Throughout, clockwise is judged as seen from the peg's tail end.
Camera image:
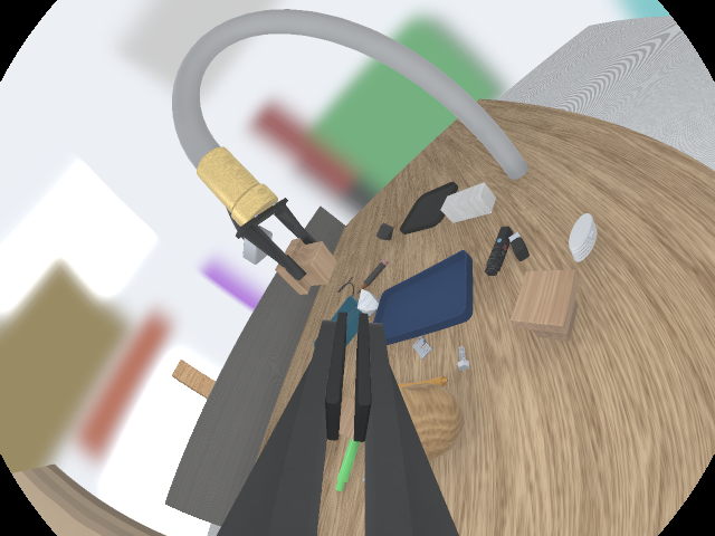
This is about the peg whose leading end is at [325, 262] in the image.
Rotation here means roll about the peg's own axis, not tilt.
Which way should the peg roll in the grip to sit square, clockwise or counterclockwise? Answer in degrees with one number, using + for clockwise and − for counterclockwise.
-16

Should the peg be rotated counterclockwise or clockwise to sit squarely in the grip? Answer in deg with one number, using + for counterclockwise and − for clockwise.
16
